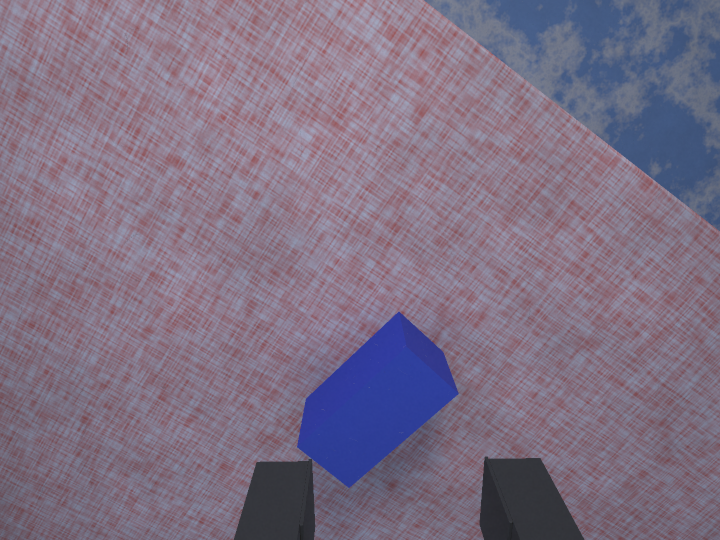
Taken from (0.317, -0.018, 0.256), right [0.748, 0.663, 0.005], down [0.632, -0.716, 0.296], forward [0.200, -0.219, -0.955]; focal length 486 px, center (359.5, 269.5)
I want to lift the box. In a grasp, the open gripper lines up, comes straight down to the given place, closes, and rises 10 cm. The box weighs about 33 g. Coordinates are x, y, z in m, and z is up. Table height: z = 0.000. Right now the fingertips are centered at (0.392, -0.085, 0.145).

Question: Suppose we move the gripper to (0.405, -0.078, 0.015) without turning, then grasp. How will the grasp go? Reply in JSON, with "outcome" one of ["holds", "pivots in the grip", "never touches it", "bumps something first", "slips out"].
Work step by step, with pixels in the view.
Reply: Open fingertips: (360, 320) and (448, 319)
Their height above the table: 0.015 m
Way in: clear.
The fingers overlap it by 0.030 m from their tips.
They meet a corner or a slope.
That's too steep for friction to hold.
Answer: {"outcome": "slips out"}

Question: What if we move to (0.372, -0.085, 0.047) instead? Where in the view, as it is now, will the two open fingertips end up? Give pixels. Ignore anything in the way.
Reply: (298, 314) and (399, 313)
